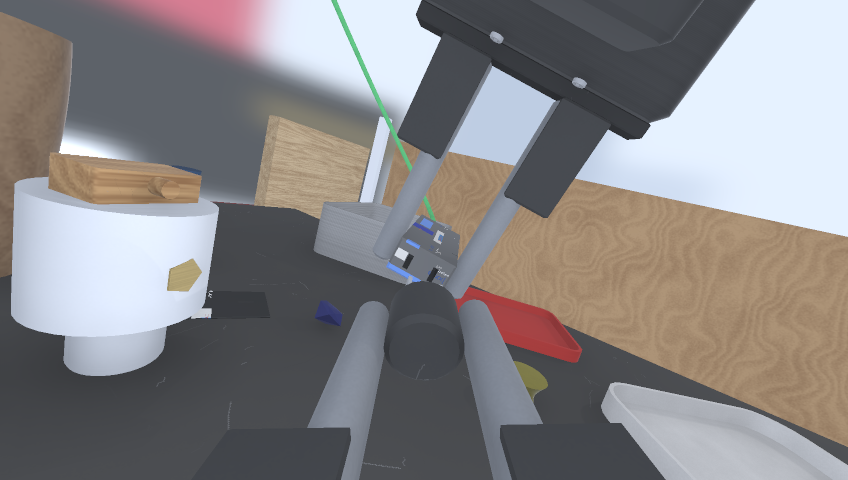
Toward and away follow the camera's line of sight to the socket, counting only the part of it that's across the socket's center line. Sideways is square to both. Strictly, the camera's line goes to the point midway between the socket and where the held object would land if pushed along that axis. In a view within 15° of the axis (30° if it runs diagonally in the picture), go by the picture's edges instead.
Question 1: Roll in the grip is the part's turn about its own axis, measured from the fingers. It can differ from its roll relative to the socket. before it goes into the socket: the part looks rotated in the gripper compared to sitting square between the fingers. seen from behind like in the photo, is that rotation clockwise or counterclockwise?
clockwise
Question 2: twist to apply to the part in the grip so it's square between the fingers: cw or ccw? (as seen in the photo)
ccw
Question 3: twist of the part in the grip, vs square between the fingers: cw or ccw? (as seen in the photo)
cw
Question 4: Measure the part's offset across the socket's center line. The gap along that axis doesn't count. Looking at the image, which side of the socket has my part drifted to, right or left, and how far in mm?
Right, 4.2 mm
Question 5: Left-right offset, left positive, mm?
-4.2 mm
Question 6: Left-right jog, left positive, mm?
4.2 mm
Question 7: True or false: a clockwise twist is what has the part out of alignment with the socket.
False
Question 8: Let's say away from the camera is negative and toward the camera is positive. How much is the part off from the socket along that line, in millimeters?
-0.8 mm
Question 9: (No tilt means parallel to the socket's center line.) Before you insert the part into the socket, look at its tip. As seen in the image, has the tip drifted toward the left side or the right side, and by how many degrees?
The left side, 9 degrees
